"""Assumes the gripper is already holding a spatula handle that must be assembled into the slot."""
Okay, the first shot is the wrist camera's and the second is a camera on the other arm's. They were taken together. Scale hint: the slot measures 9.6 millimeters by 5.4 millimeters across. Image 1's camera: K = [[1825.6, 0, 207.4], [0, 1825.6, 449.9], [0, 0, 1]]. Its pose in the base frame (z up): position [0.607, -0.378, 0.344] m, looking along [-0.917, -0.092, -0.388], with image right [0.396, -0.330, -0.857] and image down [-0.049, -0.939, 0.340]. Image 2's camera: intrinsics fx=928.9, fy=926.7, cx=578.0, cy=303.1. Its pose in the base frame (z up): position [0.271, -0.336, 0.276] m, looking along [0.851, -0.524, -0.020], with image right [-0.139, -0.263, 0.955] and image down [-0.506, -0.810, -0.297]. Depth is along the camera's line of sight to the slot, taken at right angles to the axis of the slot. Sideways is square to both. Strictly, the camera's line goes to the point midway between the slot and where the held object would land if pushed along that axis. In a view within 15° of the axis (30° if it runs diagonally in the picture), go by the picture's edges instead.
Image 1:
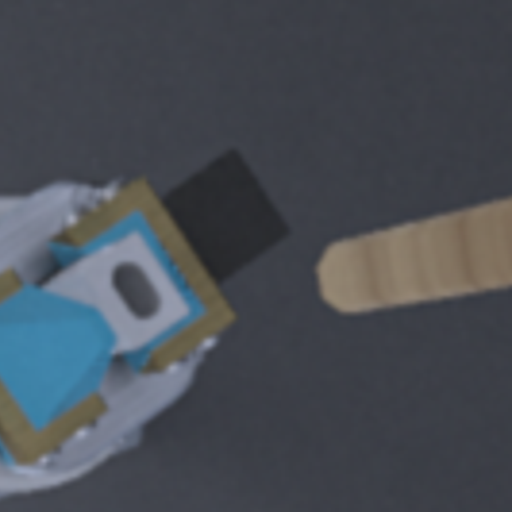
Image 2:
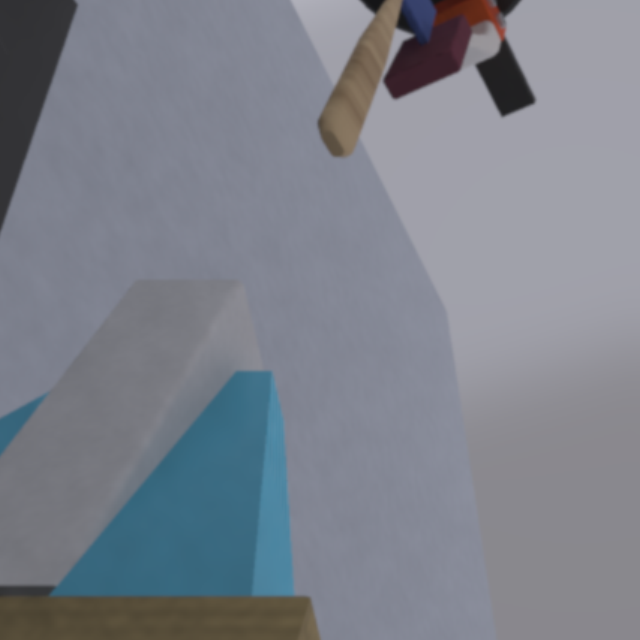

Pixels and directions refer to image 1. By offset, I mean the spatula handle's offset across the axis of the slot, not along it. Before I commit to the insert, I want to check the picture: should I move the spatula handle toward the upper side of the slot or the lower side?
Move it toward the upper side in the picture.
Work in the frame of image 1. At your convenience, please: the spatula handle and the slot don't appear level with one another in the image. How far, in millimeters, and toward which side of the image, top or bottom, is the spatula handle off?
Toward the bottom, 4 mm
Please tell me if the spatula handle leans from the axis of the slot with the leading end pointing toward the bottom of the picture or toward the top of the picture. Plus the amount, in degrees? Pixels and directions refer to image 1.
0 degrees
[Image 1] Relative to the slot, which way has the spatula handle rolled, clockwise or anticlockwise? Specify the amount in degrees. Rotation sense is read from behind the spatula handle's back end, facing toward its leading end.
clockwise, 24 degrees
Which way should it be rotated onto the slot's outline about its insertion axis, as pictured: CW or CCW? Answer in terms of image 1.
CCW
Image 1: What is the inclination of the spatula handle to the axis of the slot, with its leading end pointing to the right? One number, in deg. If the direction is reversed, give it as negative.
-5
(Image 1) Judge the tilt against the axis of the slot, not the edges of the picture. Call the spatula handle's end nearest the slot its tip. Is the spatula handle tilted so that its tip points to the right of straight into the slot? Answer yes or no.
no
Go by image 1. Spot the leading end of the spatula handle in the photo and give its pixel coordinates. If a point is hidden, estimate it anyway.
[329, 280]
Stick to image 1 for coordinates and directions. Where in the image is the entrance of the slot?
[136, 290]
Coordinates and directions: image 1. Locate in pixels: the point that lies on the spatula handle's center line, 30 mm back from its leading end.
[453, 254]
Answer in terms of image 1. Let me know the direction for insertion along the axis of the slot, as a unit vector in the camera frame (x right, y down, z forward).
[-0.27, 0.00, 0.96]
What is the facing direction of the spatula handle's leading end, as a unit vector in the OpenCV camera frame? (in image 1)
[-0.36, 0.00, 0.93]
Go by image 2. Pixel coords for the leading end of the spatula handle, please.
[332, 144]
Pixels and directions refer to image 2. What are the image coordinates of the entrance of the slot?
[204, 342]
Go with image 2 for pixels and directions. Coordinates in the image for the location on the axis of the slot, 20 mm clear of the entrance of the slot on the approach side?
[263, 243]
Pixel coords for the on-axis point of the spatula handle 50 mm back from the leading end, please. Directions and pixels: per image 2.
[368, 61]
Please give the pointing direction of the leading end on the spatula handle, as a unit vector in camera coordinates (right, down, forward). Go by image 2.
[0.08, 0.50, -0.86]
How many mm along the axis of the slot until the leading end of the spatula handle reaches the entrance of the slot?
67 mm
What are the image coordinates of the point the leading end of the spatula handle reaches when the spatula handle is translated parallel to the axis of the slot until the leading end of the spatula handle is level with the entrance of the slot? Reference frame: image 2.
[185, 404]
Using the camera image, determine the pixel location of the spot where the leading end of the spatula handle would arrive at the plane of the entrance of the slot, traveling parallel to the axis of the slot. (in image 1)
[183, 319]
